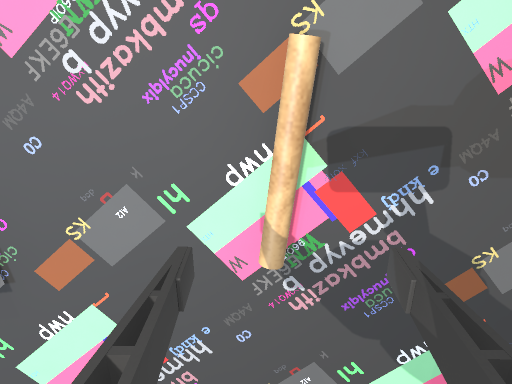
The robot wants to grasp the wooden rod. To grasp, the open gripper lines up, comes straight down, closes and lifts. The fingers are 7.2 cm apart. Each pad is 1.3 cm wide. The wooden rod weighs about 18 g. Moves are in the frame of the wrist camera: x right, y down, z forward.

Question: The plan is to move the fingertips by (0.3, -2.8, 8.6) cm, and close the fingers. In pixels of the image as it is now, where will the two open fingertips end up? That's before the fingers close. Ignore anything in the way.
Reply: (223, 188) and (341, 188)

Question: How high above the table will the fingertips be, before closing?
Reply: 0.7 cm

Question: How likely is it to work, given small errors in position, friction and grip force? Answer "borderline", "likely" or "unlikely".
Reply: likely

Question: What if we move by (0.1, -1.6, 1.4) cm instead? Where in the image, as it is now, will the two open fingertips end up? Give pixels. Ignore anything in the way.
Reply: (203, 215) and (378, 216)

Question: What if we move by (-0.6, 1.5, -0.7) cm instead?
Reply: (174, 307) and (379, 309)

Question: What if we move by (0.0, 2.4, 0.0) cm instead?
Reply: (193, 326) and (387, 327)

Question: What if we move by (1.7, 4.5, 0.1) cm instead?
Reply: (238, 379) and (430, 382)

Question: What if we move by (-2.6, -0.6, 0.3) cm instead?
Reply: (127, 243) and (317, 244)

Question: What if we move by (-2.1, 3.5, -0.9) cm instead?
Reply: (128, 366) and (336, 369)

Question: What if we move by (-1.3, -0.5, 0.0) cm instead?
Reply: (159, 247) and (353, 248)
